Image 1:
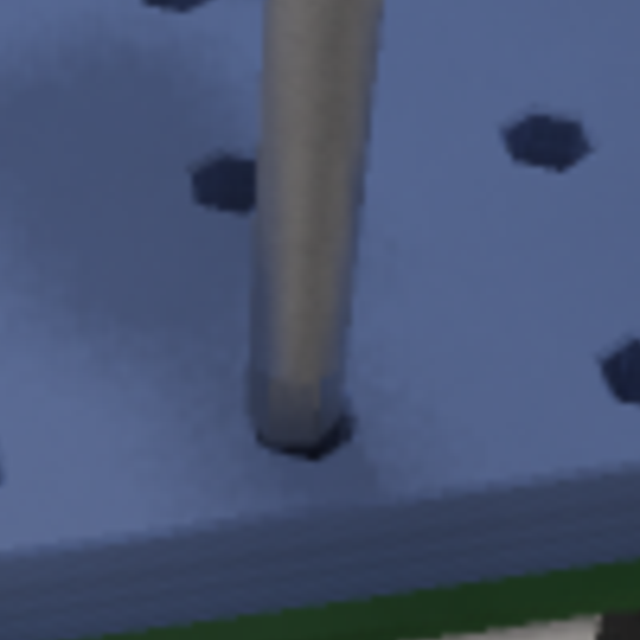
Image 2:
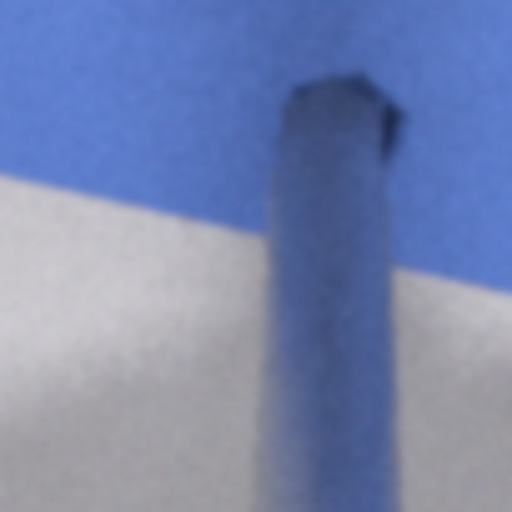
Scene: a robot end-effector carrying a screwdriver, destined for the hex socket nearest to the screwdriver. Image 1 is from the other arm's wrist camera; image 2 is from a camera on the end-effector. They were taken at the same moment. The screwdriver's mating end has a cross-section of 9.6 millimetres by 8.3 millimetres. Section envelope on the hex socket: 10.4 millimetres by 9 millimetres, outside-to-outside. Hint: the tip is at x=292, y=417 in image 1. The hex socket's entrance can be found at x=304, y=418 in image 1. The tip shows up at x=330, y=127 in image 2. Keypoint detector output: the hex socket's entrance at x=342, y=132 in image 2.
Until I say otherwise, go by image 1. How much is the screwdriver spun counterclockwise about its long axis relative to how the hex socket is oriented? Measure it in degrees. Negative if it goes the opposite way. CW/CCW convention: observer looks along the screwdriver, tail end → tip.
+15

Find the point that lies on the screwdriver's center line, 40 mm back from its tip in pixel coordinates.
x=317, y=89

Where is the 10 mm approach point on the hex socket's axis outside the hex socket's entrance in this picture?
x=310, y=347

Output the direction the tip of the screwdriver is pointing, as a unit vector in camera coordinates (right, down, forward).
[0.05, 0.56, 0.82]

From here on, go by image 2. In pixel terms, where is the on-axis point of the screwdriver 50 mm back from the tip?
x=327, y=487

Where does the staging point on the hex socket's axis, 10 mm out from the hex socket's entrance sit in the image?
x=343, y=189

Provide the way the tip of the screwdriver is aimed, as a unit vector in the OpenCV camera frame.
[-0.06, -0.43, 0.90]

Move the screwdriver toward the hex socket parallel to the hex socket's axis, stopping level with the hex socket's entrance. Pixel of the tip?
x=330, y=127

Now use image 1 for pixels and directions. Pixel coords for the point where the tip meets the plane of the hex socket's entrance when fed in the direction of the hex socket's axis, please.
x=292, y=418
